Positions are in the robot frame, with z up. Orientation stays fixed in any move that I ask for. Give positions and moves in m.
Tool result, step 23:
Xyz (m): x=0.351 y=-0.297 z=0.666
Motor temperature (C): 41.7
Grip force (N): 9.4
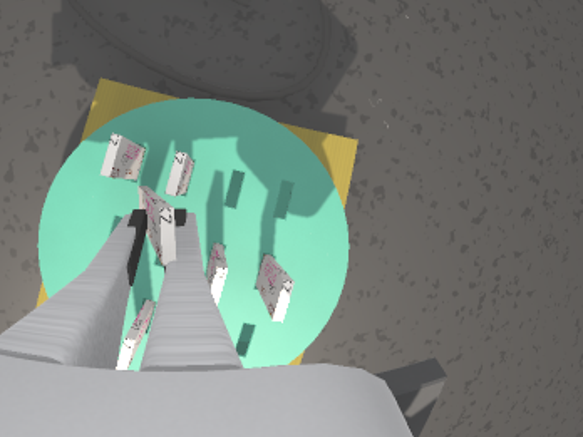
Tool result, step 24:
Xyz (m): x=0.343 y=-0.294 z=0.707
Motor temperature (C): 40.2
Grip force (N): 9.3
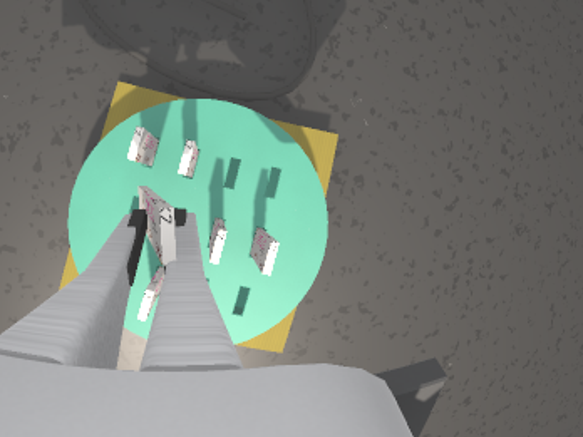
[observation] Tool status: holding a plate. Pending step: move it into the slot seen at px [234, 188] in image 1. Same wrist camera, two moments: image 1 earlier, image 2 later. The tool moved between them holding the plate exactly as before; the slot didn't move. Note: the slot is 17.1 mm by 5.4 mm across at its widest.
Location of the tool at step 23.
x=0.351 y=-0.297 z=0.666
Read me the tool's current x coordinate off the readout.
0.343 m
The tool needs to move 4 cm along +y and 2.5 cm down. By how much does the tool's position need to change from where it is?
x=0.000 y=0.040 z=-0.025
